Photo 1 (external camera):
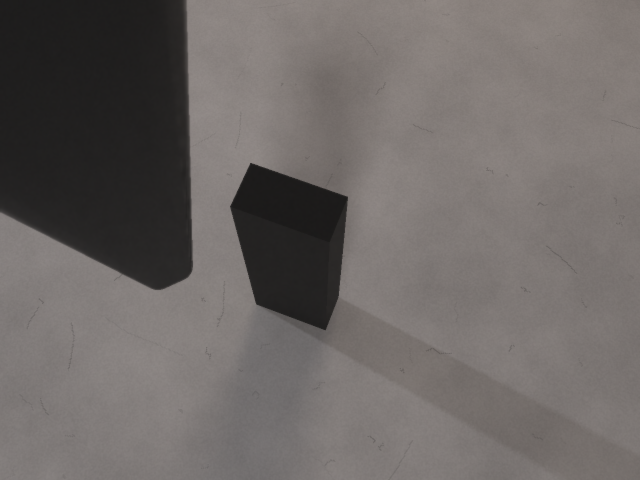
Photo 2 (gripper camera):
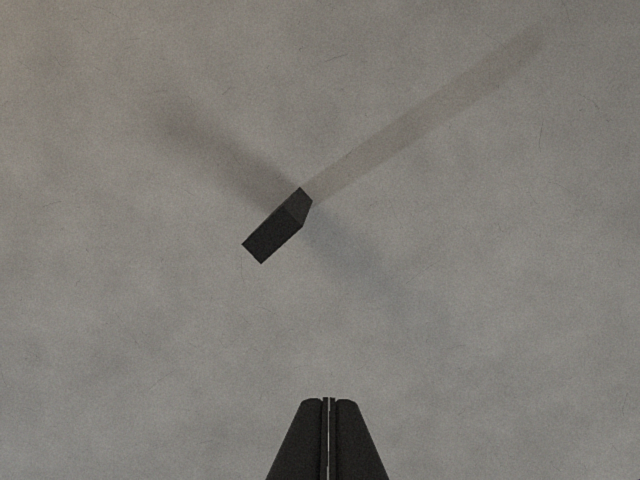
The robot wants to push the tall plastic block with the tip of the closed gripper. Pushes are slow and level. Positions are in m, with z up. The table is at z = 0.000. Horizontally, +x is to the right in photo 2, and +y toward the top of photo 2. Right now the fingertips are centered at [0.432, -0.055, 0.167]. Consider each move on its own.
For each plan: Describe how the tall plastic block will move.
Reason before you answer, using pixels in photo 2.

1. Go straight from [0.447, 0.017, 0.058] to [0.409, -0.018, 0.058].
Center of mass: [284, 218]
Path: [359, 151] to [289, 215]
The push is 0.058 m up, and the edge of the base is 0.014 m past the center of mass.
Tipping takes table friction over about 0.2, and most tables have more.
Answer: It starts to tip over.

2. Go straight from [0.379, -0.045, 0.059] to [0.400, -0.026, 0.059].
Center of mass: [284, 218]
Path: [239, 261] to [273, 229]
The push is 0.059 m up, and the edge of the base is 0.014 m past the center of mass.
Tipping takes table friction over about 0.2, and most tables have more.
Answer: It starts to tip over.
